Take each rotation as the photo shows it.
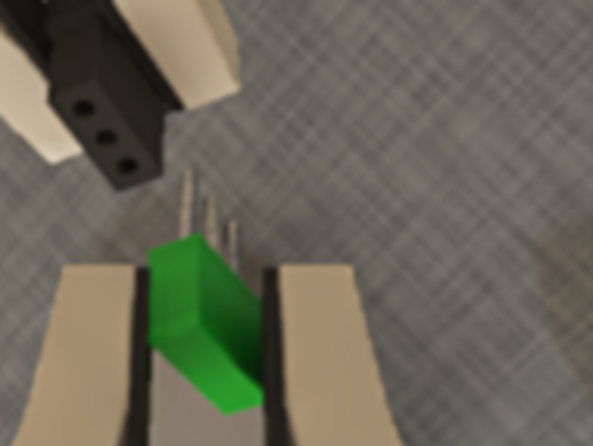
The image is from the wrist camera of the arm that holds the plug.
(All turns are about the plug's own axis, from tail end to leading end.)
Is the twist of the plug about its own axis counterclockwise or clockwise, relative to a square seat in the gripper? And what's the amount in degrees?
counterclockwise, 29.4°
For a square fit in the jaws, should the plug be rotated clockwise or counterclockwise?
clockwise
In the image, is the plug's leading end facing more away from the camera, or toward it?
away
